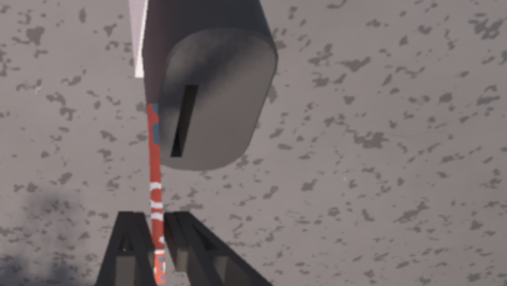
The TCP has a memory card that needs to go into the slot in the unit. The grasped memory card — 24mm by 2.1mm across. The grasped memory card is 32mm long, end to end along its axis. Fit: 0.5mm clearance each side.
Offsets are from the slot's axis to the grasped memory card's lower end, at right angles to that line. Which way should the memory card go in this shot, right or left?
It should go right.
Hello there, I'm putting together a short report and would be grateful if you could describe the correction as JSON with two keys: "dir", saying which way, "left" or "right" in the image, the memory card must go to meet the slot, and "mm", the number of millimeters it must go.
{"dir": "right", "mm": 7.0}
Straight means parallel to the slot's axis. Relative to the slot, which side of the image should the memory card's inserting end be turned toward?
Left
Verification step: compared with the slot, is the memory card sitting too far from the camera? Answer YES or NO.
NO
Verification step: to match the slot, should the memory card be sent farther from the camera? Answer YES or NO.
YES
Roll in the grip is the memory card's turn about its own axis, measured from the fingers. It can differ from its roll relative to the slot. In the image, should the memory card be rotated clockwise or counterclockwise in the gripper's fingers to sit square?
clockwise
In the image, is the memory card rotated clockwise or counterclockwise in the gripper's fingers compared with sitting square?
counterclockwise
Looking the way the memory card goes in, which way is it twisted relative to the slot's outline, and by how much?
Counterclockwise, 10°
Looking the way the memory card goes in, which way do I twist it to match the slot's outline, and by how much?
Clockwise, 10°
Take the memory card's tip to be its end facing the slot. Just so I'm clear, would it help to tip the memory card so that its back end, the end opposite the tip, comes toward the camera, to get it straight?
Yes
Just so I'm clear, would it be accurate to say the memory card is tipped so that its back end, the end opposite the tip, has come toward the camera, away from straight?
No
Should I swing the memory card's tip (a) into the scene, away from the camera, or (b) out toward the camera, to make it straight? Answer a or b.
a
